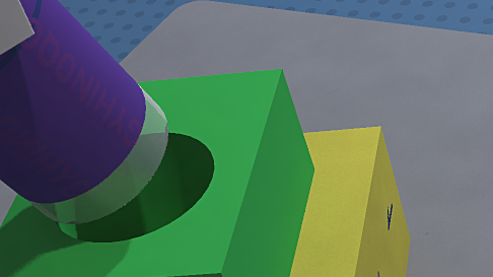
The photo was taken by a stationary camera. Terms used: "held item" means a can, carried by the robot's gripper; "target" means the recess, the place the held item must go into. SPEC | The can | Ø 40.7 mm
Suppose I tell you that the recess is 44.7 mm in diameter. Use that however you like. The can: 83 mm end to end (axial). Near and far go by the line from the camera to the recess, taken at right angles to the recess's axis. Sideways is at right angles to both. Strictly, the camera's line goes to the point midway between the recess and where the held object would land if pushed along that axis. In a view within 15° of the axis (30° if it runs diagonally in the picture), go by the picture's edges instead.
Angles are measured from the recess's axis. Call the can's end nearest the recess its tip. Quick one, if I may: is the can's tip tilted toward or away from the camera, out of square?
Away

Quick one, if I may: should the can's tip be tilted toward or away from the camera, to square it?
Toward

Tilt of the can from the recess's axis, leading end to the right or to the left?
right

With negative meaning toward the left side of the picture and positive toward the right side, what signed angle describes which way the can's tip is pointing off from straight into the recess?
+16.5°
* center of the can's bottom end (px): (105, 161)
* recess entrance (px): (133, 184)
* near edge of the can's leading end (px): (127, 203)
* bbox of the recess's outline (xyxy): [52, 132, 213, 242]
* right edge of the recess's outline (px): (210, 151)
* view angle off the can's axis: 51.1 deg
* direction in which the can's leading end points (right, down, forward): [0.32, 0.52, 0.79]
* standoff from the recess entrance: 0.0098 m
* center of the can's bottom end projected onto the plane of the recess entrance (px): (118, 189)
